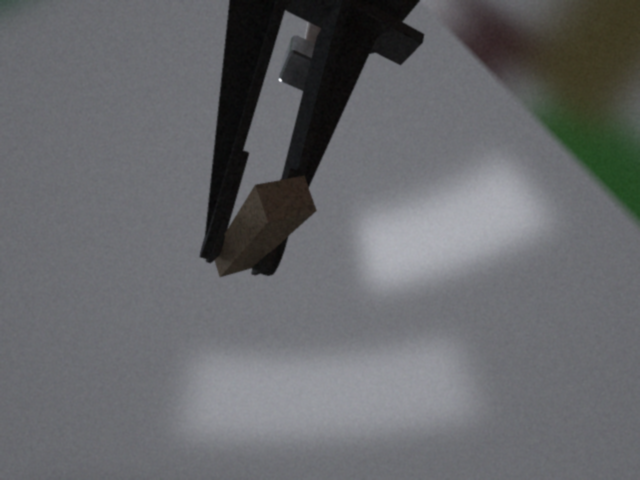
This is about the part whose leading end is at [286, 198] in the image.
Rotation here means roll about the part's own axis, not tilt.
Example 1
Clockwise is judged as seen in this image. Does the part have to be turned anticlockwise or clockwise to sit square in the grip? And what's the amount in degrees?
Clockwise, 31°
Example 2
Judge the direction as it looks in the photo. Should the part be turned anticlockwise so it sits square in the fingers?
No
